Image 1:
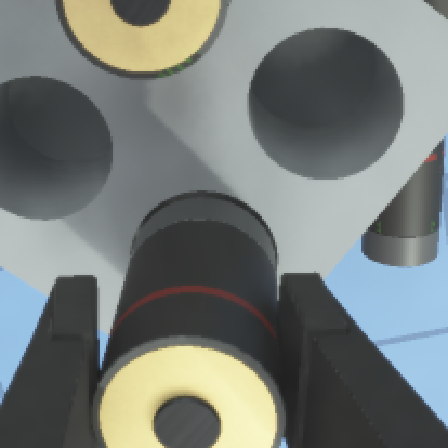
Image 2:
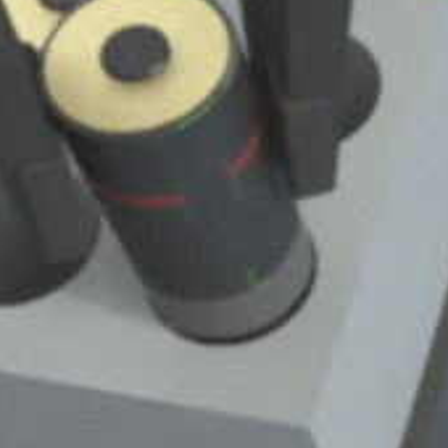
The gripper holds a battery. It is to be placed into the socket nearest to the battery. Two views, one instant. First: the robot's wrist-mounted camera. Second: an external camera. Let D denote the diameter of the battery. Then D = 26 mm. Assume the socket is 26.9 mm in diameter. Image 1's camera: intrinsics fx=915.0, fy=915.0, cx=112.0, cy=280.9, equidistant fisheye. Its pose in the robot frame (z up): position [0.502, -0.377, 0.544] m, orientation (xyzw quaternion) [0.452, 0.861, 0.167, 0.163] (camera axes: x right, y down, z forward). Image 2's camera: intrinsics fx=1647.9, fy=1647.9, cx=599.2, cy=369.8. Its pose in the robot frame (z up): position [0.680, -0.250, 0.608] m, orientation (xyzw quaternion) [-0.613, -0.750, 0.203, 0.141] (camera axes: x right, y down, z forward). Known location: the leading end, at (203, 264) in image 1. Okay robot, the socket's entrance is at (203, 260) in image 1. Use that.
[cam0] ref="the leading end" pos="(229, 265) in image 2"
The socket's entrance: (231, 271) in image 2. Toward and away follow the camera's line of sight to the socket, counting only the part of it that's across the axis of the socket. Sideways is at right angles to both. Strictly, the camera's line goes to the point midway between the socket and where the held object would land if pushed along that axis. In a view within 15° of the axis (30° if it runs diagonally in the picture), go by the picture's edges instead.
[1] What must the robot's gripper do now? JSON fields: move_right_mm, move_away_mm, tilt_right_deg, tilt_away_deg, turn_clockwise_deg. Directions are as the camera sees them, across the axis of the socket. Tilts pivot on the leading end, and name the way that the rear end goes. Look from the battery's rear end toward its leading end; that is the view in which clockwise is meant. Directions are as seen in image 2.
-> {"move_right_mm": 0.0, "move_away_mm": 0.0, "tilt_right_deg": 0, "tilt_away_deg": 0, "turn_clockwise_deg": 0}
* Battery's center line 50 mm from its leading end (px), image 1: (187, 423)
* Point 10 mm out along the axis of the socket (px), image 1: (201, 284)
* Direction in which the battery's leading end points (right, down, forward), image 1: [0.13, -0.43, 0.89]
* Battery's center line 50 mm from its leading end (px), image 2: (136, 56)
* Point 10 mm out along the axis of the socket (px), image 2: (216, 235)
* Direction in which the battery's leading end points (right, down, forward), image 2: [0.04, 0.48, 0.88]
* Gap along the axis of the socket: 1.7 mm
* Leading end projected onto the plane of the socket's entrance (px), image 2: (231, 271)
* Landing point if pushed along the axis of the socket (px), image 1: (203, 260)
